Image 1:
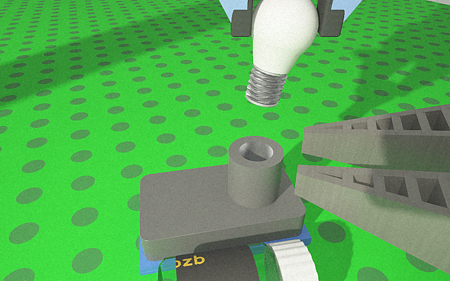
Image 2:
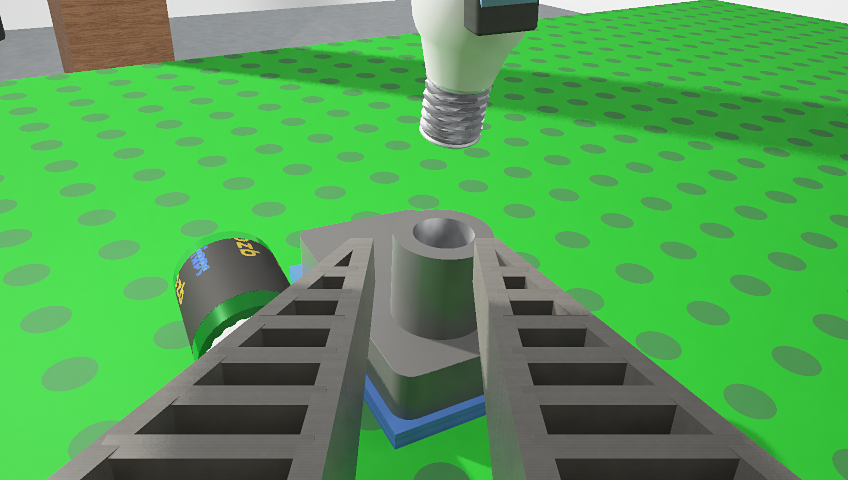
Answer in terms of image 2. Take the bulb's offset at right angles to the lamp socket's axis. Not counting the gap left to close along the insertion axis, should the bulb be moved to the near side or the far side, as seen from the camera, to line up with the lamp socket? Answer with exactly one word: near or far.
far
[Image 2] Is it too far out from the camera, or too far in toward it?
Too far in toward the camera, 1 mm.
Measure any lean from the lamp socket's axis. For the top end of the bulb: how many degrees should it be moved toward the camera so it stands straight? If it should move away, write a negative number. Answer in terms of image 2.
-10.8°
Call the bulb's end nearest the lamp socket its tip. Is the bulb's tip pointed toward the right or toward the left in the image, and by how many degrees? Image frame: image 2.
Toward the left, 4.9°
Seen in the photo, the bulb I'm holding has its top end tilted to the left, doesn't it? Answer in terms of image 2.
No
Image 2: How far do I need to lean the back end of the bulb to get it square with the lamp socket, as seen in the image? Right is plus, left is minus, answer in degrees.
-4.9°
